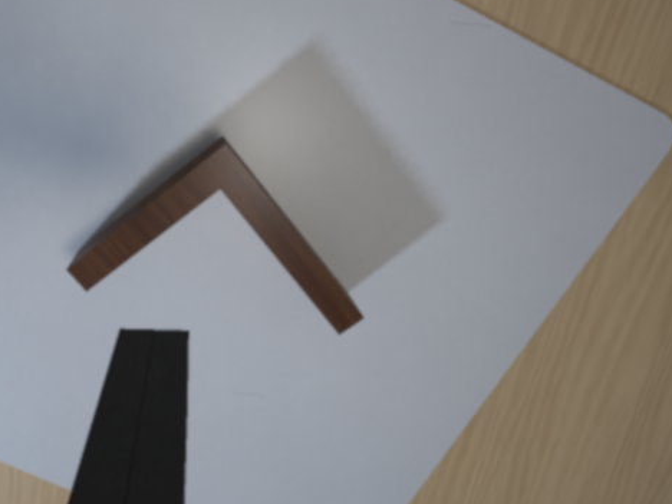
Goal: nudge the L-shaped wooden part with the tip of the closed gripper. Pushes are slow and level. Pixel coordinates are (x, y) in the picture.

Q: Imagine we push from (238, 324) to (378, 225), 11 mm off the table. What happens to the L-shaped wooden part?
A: It slides, and turns counterclockwise by about 40° (seen from above).

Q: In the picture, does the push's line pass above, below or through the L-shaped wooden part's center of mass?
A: Below it

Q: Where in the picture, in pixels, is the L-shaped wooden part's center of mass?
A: (221, 228)

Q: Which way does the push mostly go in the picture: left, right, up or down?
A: right
